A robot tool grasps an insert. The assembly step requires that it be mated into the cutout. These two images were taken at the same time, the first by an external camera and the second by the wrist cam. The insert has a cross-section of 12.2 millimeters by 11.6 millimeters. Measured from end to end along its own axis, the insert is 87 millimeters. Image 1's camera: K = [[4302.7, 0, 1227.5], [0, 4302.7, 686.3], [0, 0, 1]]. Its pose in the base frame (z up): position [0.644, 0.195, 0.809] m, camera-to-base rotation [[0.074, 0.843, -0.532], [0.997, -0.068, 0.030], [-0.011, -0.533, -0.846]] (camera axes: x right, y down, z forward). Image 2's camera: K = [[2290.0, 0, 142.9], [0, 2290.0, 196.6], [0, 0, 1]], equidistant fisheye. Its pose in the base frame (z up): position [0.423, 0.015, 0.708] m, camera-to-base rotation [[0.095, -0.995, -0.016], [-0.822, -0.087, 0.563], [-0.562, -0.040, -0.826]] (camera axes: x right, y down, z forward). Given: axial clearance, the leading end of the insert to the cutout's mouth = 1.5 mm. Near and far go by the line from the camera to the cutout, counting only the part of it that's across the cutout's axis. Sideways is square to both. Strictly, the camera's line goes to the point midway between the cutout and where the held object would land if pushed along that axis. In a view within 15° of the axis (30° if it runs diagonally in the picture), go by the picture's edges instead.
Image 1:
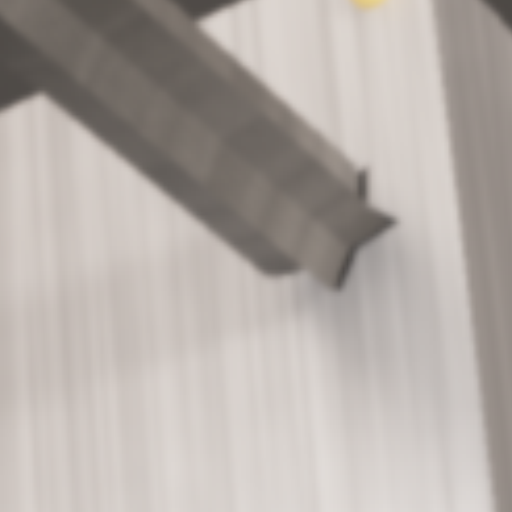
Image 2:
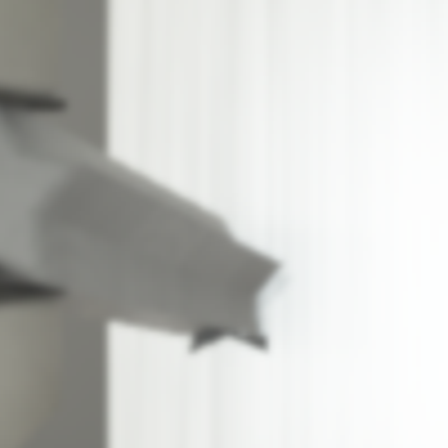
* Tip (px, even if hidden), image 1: [327, 233]
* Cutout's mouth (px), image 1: [333, 230]
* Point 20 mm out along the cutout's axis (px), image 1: [198, 103]
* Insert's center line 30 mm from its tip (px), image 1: [116, 53]
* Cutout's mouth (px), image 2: [228, 298]
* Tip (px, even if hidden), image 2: [223, 284]
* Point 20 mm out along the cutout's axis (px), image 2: [189, 297]
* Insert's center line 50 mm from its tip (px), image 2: [114, 244]
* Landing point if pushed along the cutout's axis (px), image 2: [225, 284]
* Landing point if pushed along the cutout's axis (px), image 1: [337, 242]
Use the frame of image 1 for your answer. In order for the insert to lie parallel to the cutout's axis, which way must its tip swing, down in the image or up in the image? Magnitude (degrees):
Down, 2°
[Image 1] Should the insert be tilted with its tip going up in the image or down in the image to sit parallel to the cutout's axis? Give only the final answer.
Down
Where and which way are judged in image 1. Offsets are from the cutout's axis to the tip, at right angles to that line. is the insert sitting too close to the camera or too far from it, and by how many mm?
too close to the camera, 1.4 mm
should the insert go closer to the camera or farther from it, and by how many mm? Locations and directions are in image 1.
farther from the camera, 1.4 mm
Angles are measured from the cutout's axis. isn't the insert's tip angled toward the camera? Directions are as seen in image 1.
no
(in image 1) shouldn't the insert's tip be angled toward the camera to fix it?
yes
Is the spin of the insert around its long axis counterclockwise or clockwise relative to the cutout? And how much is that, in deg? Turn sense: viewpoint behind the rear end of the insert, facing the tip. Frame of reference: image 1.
Clockwise, 1°
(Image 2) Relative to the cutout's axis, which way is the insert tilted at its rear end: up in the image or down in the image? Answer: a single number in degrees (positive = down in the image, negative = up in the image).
-3
